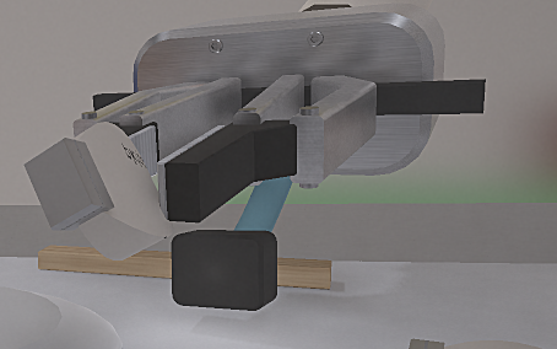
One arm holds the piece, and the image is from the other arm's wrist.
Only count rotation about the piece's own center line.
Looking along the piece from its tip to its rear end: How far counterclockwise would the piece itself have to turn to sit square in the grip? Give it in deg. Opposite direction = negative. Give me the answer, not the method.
-31
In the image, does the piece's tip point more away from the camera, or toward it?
toward
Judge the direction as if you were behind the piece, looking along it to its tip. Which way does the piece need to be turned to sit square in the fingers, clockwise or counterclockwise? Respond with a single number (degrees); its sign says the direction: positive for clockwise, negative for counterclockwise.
-31
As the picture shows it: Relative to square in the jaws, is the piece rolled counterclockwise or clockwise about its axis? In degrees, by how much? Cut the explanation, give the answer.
counterclockwise, 31°
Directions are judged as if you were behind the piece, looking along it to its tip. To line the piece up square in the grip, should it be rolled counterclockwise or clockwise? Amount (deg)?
counterclockwise, 31°
